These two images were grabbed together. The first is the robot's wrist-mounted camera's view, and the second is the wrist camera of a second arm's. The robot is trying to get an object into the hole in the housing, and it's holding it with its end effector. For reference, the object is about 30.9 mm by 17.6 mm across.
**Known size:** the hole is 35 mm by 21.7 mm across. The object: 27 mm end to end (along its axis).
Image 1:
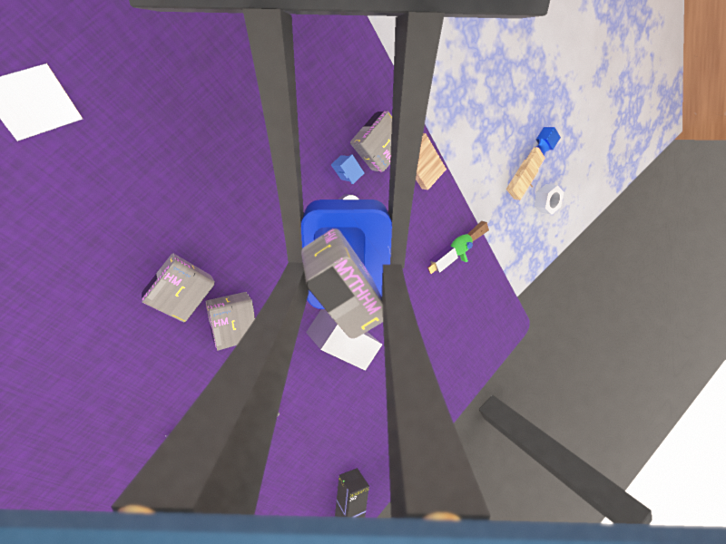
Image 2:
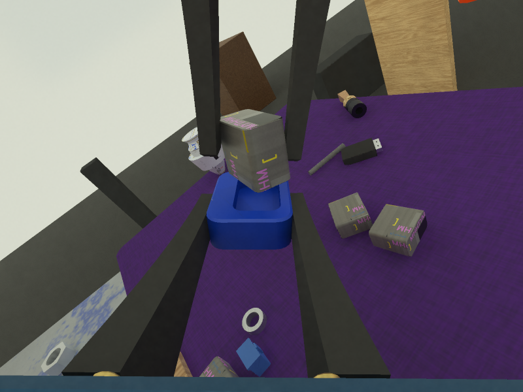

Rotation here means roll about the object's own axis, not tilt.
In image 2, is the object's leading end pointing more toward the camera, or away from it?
away
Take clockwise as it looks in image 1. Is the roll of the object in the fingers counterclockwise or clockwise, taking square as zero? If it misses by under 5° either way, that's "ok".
counterclockwise
